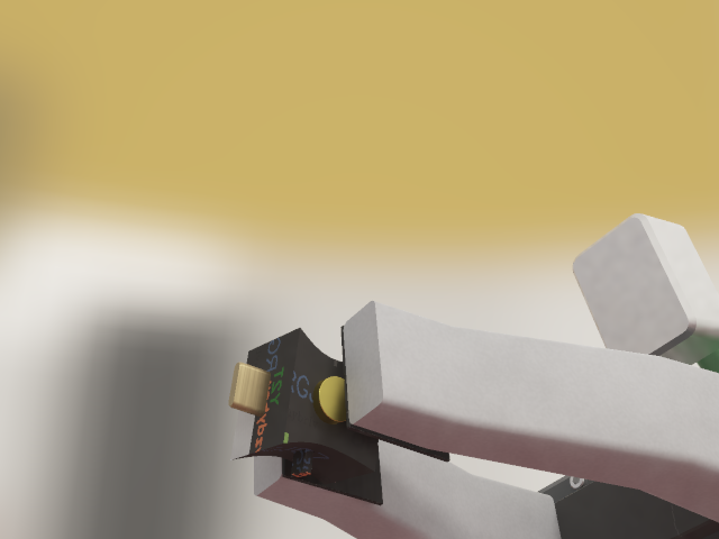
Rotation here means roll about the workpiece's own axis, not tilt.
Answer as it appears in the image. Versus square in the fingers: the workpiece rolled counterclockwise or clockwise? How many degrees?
clockwise, 16 deg
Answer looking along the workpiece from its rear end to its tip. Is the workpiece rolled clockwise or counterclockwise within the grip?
counterclockwise
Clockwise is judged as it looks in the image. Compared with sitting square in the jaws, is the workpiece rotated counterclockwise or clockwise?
clockwise
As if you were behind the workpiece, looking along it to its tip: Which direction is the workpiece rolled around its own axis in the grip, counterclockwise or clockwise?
counterclockwise
